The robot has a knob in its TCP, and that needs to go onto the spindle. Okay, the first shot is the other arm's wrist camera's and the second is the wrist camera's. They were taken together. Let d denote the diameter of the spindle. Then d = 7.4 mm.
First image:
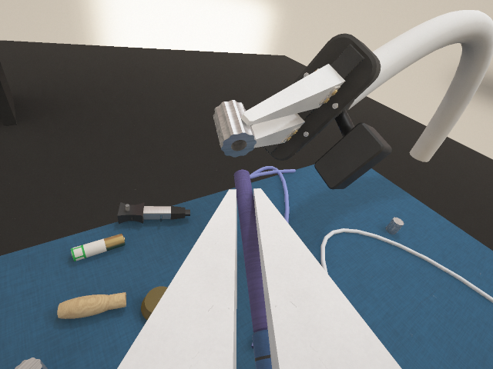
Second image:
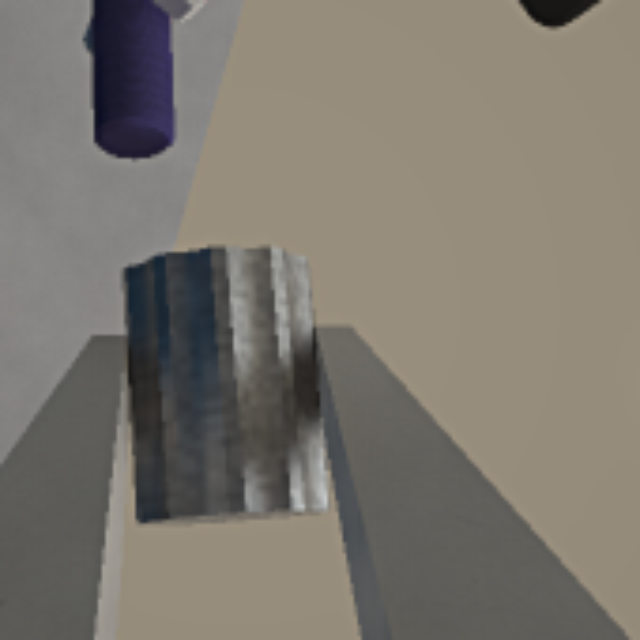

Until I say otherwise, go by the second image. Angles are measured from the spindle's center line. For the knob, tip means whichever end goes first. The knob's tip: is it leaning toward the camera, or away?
toward
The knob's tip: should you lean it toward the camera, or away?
away
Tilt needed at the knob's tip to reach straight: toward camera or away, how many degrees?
Away, 9°
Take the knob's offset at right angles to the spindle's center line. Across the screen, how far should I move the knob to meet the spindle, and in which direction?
7.0 mm to the left
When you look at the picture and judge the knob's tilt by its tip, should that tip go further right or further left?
The tip should go further right.
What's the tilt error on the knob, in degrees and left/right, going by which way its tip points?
2° left
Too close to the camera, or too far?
Too far.
